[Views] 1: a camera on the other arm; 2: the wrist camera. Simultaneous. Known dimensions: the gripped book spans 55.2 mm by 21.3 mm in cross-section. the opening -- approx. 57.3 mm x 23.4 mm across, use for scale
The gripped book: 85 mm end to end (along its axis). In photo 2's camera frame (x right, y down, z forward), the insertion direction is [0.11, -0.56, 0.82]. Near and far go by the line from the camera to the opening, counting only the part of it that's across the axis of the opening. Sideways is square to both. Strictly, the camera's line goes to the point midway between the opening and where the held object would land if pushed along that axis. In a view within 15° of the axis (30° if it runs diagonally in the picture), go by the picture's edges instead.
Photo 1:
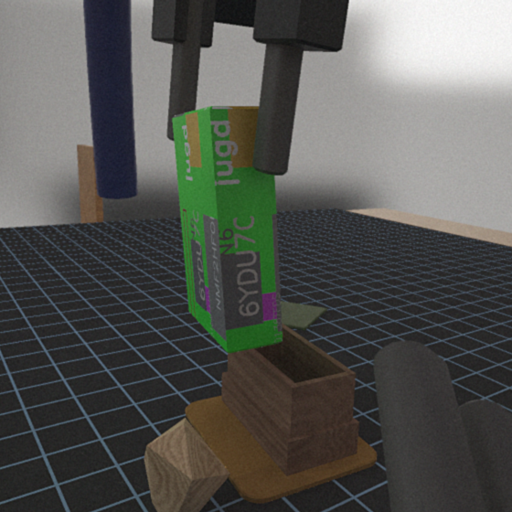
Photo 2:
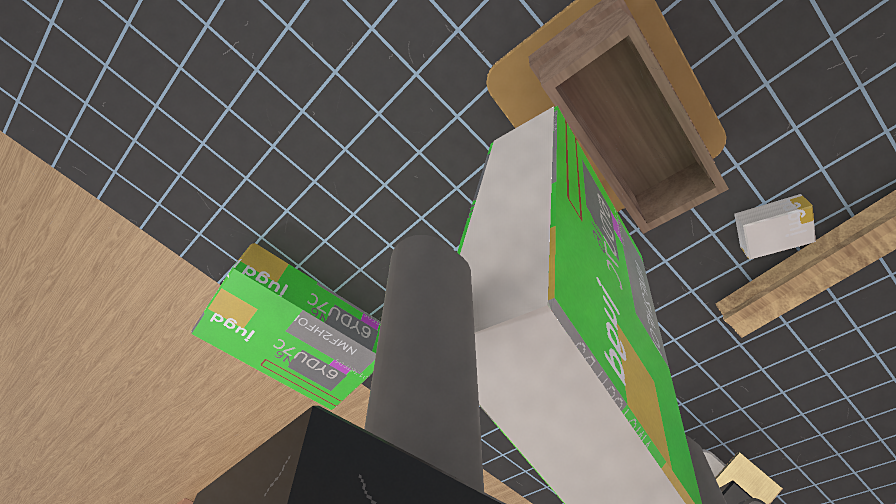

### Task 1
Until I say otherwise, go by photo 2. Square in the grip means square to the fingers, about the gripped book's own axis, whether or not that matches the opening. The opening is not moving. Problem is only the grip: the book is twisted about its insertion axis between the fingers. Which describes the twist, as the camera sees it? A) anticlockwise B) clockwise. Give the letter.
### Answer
B
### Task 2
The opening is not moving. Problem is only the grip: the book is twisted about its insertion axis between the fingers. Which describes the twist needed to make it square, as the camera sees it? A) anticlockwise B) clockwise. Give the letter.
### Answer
A
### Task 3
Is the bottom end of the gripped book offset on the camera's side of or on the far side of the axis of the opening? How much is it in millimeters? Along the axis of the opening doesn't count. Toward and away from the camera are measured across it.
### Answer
Far side, 3.6 mm
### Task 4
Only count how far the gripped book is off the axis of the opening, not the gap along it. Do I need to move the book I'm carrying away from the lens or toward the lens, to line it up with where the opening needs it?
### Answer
I need to move it toward the lens.
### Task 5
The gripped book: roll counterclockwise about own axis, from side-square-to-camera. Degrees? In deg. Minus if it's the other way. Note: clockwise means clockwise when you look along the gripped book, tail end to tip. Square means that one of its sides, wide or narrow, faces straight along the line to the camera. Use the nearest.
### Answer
25.5
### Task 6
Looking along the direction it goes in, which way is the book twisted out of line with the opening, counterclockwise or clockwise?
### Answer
It's twisted 4.3° clockwise out of line.
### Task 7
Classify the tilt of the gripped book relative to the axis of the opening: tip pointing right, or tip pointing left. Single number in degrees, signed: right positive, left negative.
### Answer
4.0
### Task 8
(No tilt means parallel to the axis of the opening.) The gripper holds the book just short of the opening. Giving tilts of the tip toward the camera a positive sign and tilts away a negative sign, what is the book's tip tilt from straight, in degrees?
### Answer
-2.3°
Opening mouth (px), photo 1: (286, 350)
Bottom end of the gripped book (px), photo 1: (231, 327)
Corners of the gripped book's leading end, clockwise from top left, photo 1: (191, 313), (233, 306), (279, 343), (229, 354)
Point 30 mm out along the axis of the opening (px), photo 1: (289, 284)
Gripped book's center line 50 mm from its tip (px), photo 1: (223, 204)
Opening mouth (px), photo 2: (638, 139)
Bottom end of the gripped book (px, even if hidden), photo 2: (568, 200)
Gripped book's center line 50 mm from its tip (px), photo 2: (572, 306)
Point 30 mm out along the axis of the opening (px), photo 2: (663, 183)
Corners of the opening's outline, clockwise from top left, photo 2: (554, 87), (628, 35), (716, 187), (647, 223)
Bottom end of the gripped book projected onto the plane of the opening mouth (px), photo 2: (564, 179)
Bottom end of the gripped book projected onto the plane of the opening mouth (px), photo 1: (231, 359)
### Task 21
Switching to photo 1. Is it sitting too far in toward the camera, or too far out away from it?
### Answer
Too far in toward the camera
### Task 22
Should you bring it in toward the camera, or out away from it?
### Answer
Out away from it
